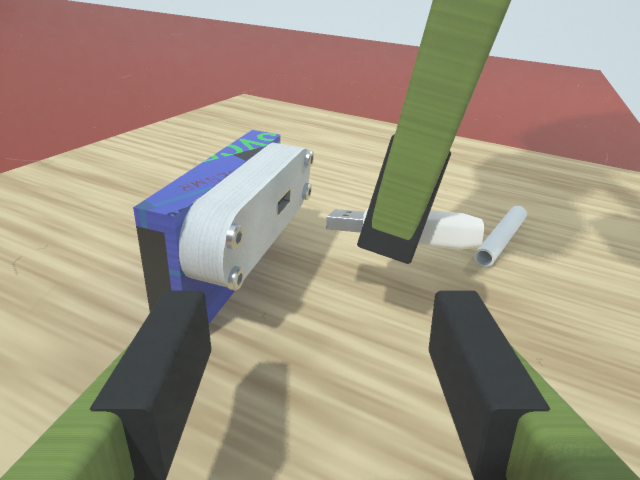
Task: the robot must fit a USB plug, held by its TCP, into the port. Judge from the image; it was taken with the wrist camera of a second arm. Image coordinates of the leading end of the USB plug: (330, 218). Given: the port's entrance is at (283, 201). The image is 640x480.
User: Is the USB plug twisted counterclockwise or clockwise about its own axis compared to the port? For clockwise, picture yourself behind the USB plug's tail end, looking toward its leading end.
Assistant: clockwise
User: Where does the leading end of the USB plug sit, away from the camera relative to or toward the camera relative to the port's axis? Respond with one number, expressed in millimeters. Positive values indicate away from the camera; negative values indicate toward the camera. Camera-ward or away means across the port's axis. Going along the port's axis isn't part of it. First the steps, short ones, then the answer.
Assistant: Leading end at (330, 218), port at (283, 201)
Gap along the axis ≈ 18.5 mm
Pushed straight in, it lands at (278, 208)
Its miss has a component of 4.0 px toward the camera
Scale that way ≈ 0.89 px/mm
Offset = 4.0 / 0.89 = 4.5 mm
Answer: -4.5
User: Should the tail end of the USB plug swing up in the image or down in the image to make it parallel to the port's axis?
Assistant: down
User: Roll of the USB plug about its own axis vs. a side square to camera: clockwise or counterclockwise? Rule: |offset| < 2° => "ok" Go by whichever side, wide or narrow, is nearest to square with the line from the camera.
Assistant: counterclockwise
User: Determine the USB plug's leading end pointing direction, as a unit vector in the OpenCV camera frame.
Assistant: [-0.97, -0.10, 0.23]
